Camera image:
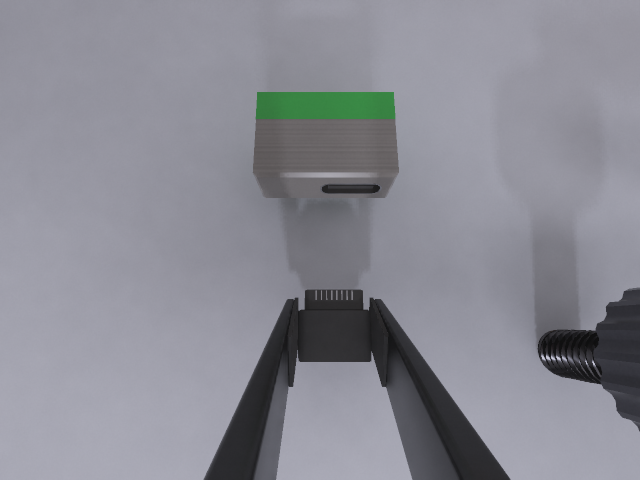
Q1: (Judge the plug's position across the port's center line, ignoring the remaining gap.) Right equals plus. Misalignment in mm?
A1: -7.5 mm
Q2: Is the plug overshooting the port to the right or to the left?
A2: left
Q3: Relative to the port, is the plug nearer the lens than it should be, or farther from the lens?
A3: Farther
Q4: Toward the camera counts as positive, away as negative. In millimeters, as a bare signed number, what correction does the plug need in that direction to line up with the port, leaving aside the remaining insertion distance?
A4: 7.0
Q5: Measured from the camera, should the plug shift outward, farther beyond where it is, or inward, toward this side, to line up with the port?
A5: Inward
